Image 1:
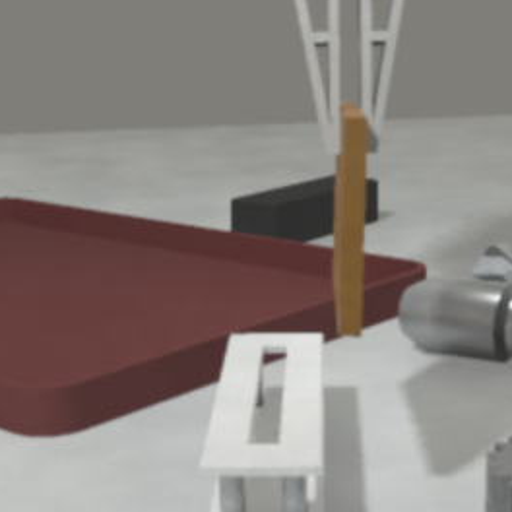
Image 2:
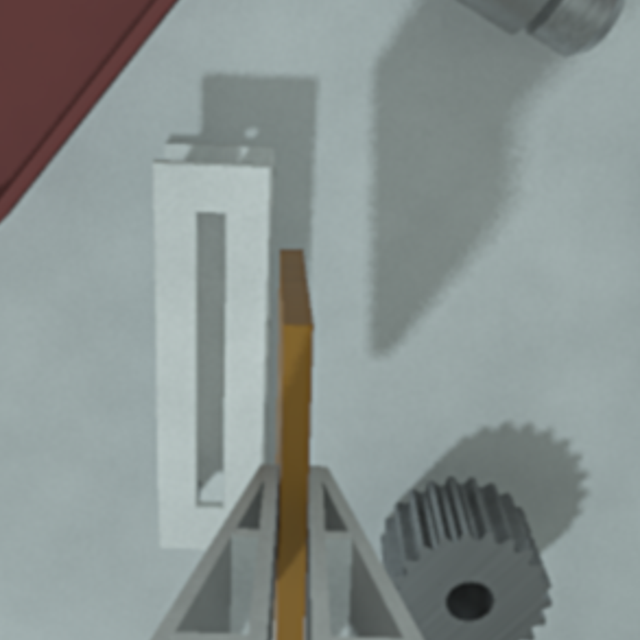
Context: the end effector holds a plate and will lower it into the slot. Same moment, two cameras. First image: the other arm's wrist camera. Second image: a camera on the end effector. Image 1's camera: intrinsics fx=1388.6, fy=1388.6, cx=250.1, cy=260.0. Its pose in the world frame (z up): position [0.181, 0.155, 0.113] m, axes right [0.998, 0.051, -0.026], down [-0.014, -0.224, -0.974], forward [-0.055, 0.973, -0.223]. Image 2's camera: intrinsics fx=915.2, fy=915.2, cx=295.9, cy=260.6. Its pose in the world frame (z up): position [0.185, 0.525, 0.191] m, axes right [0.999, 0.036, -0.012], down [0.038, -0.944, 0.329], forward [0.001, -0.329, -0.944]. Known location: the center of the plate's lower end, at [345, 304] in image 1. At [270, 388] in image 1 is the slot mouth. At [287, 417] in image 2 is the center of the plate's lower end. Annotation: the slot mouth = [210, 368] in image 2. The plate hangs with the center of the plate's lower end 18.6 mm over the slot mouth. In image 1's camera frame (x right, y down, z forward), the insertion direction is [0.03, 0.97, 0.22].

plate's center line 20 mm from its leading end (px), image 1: [347, 211]
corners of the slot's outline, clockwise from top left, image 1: [263, 344], [287, 344], [278, 443], [248, 443]
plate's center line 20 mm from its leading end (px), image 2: [289, 468]
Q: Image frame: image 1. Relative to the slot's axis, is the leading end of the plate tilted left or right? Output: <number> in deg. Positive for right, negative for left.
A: -2
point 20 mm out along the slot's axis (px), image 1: [268, 298]
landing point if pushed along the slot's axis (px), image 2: [289, 373]
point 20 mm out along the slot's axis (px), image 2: [199, 415]
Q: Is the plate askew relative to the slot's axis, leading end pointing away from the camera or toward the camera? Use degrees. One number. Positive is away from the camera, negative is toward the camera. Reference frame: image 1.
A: -4
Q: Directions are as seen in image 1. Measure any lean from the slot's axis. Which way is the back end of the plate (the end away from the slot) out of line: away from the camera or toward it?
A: Away from the camera
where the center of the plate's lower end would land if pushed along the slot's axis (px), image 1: [346, 388]
